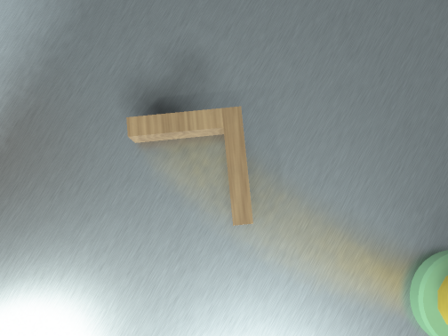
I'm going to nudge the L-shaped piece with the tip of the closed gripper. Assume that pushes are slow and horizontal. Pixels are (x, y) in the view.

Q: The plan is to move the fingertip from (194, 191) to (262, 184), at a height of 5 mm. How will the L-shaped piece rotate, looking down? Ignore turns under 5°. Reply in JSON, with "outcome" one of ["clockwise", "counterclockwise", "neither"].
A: {"outcome": "counterclockwise"}
